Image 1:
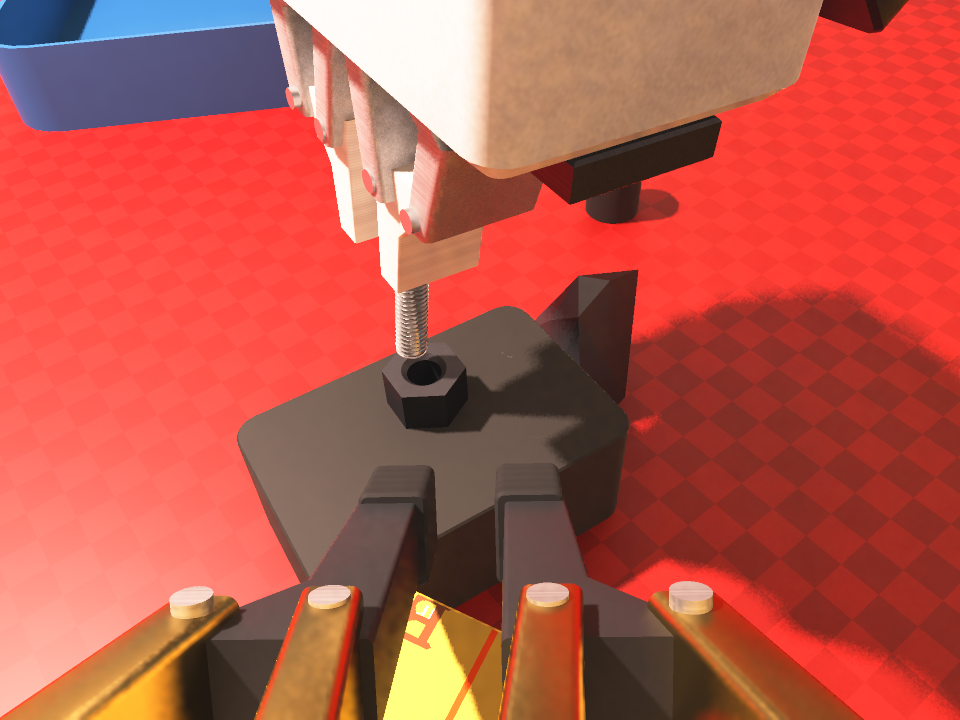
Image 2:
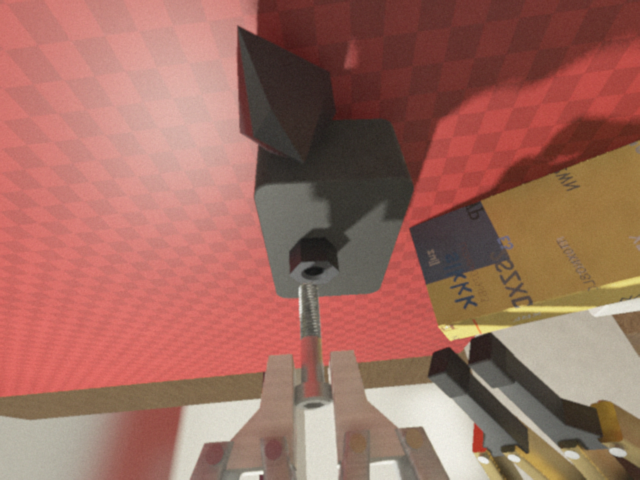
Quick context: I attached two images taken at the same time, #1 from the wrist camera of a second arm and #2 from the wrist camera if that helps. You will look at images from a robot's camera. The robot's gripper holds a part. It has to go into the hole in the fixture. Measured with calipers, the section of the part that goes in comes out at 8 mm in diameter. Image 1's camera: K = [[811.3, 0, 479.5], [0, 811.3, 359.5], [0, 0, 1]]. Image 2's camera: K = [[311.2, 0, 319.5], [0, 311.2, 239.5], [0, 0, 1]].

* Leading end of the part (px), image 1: [411, 349]
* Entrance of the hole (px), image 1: [423, 368]
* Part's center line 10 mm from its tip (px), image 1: [411, 317]
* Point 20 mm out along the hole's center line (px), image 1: [416, 309]
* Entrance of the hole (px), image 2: [314, 273]
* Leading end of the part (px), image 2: [308, 287]
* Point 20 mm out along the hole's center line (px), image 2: [317, 318]
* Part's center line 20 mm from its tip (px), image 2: [310, 332]
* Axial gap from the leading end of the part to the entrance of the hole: 6 mm
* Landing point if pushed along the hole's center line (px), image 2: [308, 275]
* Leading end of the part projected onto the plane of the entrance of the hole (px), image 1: [413, 364]
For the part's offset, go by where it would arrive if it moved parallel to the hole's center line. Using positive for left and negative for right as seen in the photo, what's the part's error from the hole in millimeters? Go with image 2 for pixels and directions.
+3 mm
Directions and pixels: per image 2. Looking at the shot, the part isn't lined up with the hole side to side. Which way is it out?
Left
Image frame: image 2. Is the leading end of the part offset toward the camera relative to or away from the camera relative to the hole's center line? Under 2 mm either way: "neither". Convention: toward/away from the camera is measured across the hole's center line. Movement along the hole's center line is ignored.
neither
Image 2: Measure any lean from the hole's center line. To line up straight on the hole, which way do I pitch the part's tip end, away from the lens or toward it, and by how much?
Toward the lens, 6.5°
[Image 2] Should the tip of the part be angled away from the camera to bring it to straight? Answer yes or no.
no
